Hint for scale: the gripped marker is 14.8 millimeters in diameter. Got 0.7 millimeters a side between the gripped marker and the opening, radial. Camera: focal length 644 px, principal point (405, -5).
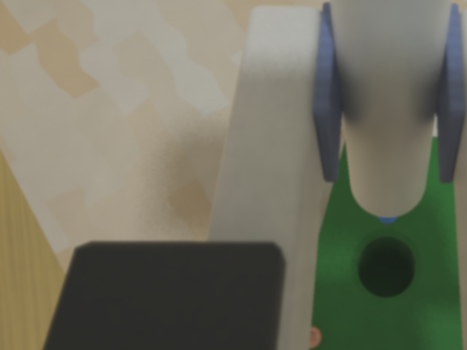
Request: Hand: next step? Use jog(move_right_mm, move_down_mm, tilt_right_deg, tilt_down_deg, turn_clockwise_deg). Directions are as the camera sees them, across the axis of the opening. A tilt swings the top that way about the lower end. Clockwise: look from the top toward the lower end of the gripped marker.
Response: jog(-0.2, -0.4, 0, 0, 0)
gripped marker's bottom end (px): (387, 222)
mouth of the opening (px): (386, 264)
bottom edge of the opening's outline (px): (386, 296)
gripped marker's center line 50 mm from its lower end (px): (389, 126)
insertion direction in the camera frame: [-0.03, 0.60, 0.80]
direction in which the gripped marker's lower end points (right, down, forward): [-0.03, 0.60, 0.80]
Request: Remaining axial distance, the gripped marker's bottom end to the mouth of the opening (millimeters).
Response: Can't tell exactly when looking along the axis: roughly 20 to 41 mm. A look from the side would settle it.
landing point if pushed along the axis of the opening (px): (387, 266)
